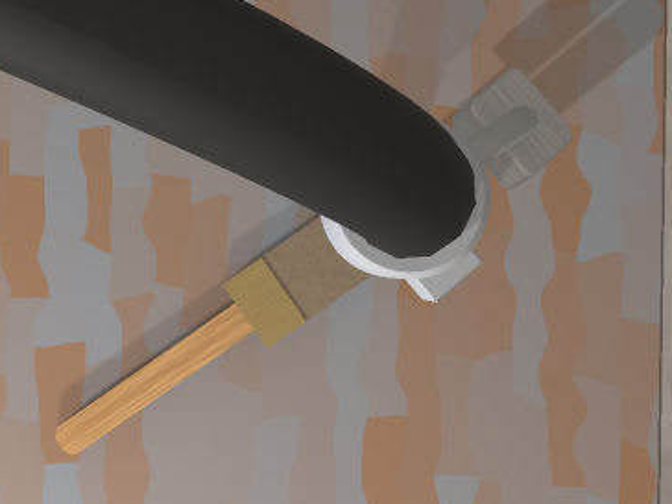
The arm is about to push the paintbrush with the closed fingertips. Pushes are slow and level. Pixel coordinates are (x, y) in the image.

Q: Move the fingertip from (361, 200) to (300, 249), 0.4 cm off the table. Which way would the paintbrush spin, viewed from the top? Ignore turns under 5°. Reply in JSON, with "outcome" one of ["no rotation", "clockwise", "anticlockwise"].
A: {"outcome": "no rotation"}
